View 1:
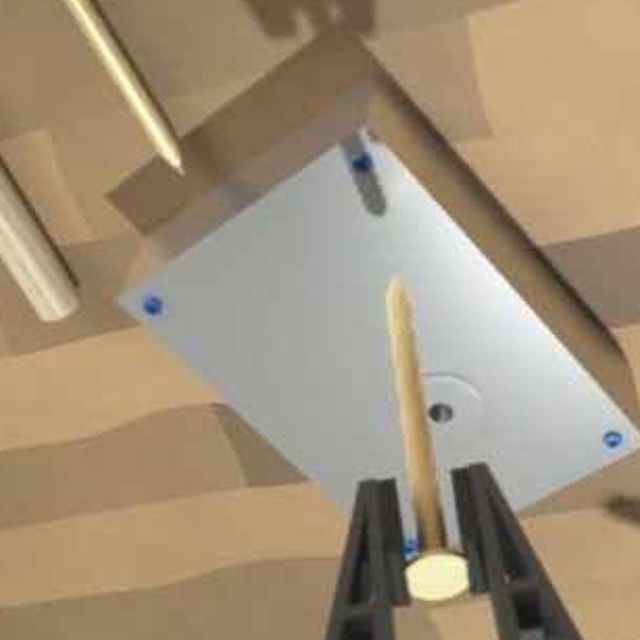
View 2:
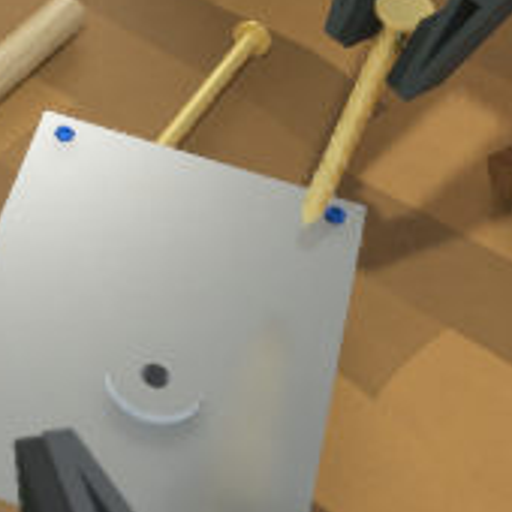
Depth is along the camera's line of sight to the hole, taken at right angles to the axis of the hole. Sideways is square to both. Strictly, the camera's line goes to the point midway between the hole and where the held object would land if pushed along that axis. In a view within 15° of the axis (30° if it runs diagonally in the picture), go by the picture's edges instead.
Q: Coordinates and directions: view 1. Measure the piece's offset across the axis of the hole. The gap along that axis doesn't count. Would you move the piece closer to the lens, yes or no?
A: No

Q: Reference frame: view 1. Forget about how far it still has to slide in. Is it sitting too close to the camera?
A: Yes

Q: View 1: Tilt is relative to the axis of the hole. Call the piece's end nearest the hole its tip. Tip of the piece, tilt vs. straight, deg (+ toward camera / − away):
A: 4.3°

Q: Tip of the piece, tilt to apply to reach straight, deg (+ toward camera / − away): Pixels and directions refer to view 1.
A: -4.3°

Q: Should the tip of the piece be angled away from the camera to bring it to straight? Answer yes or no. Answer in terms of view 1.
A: yes

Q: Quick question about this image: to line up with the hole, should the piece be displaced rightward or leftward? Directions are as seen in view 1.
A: It should be displaced rightward.

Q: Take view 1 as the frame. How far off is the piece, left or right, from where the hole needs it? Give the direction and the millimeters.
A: 10.3 mm left

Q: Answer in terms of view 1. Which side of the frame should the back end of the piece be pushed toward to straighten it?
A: Left
